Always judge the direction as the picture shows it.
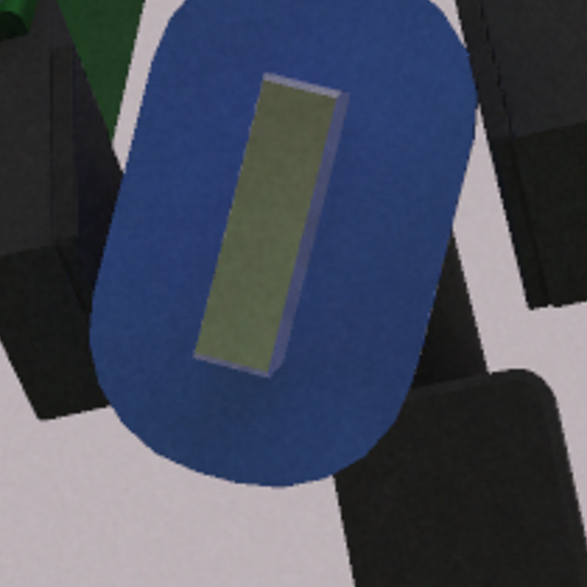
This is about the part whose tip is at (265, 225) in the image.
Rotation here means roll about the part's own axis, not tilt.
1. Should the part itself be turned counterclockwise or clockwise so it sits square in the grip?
Counterclockwise

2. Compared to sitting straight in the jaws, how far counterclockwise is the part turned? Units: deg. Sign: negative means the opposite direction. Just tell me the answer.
-27
